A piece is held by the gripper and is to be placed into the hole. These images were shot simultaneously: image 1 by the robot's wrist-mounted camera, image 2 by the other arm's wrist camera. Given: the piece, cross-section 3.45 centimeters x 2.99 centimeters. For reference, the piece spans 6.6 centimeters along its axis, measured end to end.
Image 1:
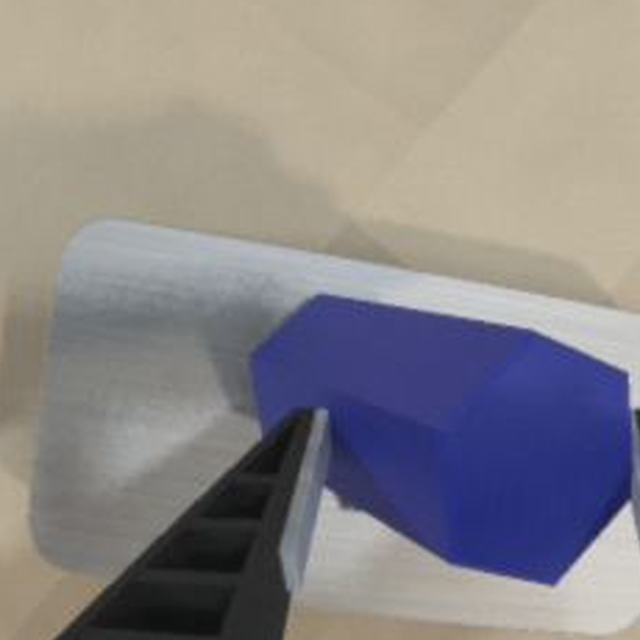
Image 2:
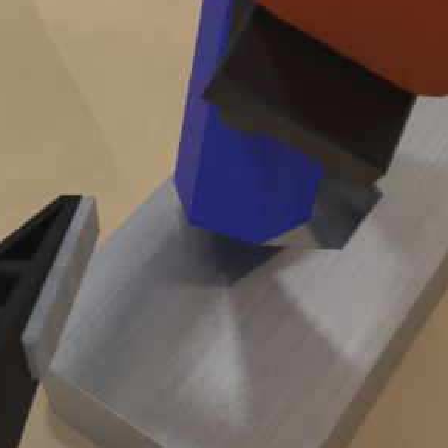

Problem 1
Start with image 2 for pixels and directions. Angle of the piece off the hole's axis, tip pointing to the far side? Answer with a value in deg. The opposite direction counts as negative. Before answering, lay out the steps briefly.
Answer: If it were straight, the piece would be seen about 39° from end-on
It's seen about 56° from end-on
Its tail end leans 56 - 39 = 17° to the far side, so its tip points to the near side
=> -17

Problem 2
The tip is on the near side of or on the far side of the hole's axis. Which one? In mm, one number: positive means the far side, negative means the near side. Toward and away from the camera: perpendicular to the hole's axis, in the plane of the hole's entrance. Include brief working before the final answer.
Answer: Image 2: tip at (240, 203), hole at (302, 190)
Image 1: tip at (329, 383), hole at (406, 428)
Let g be the gap along the axis, d the offset away from image 2's camera, and s the offset to the right in image 2
s ≈ -15.4 mm
In image 2 it looks -4.1 mm out along the axis: 0.64 g + 0.77 d + 0.04 s = -4.1
In image 1 it looks -5.1 mm across the axis (right is positive): 0.95 d - 0.31 s = -5.1
Solving: g = 7.1 mm, d = -10.4 mm
=> -10.4

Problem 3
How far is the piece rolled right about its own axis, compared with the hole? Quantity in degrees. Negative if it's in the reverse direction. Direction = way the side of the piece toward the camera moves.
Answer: -11

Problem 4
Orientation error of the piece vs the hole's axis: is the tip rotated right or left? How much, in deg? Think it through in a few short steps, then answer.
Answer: Tip at (240, 203)
10 mm back along its center line: (247, 169)
If it were straight, that would be at (239, 176)
The difference has a component of 7.6 px right
At about 4.28 px/mm, that's 7.6 / 4.28 = 1.8 mm
Its tail end leans asin(1.8 / 10) = 10° that way, so its tip points left
=> Left, 10°
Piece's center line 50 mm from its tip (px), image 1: (476, 439)
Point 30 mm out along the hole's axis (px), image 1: (433, 459)
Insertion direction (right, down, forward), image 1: [-0.23, -0.10, 0.97]
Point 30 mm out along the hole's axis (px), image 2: (307, 107)
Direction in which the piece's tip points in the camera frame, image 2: [-0.22, 0.84, 0.49]
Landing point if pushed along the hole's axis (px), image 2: (240, 221)
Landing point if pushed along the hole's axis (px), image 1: (326, 379)

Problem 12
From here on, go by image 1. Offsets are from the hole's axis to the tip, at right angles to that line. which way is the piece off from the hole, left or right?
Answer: left

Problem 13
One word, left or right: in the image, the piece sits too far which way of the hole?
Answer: left
